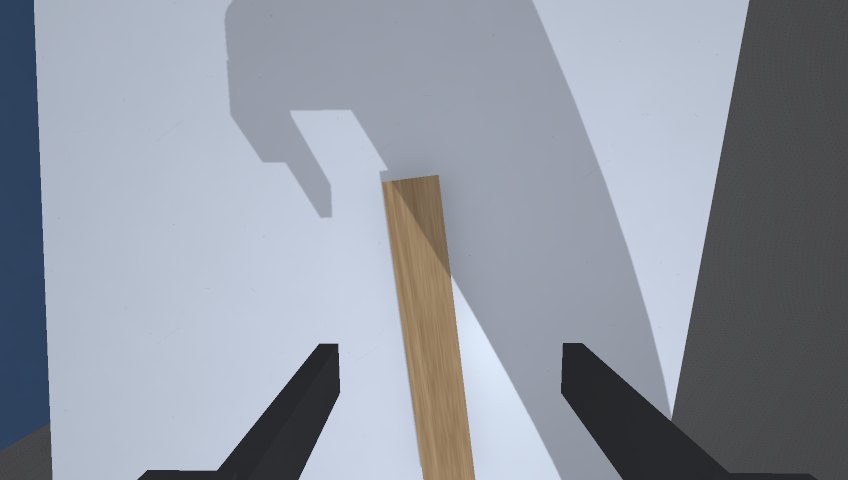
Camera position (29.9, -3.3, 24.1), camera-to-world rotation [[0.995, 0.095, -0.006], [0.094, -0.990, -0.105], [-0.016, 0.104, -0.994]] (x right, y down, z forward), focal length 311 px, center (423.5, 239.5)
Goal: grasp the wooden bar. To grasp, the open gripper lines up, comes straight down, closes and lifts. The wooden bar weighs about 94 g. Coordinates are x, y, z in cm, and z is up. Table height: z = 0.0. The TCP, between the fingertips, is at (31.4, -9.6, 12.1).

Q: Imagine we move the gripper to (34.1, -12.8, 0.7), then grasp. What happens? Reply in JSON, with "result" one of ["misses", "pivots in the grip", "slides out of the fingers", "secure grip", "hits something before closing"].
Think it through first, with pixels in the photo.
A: Open fingertips: (413, 334) and (527, 334)
Their height above the table: 0.7 cm
Way in: a finger hits the wooden bar at (410, 328).
Answer: {"result": "hits something before closing"}
